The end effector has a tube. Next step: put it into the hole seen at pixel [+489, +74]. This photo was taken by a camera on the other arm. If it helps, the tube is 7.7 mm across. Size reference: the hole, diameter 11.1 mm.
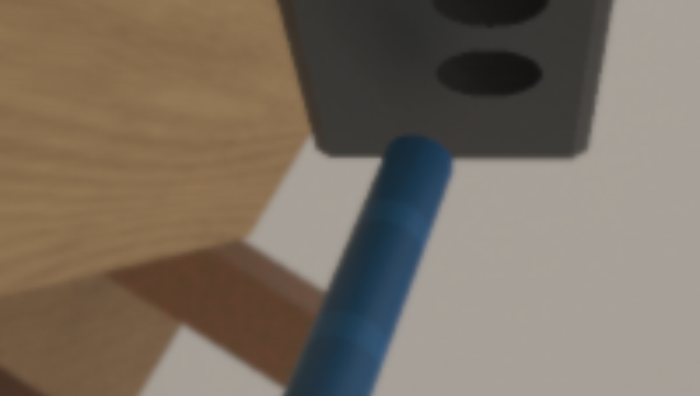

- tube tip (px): (419,161)
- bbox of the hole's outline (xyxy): [436, 50, 542, 96]
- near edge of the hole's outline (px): (490,50)
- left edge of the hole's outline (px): (436,73)
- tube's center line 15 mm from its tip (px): (380,259)
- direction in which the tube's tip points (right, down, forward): [0.22, -0.62, 0.75]
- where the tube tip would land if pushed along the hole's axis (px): (420,111)
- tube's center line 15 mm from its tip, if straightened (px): (415,295)
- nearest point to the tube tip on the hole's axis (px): (489,126)
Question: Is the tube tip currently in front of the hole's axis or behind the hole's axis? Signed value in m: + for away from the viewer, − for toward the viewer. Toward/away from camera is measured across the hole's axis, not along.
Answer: 0.0095
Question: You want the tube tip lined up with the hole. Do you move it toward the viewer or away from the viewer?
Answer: toward
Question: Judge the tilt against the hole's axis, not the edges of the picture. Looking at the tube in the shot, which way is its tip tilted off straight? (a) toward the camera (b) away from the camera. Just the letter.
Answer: b
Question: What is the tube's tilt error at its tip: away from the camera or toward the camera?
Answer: The tip is off by 25° away from the camera.
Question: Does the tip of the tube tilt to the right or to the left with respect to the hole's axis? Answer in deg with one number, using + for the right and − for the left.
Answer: 13
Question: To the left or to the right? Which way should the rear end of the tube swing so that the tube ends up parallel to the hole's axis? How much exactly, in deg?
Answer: 13° right
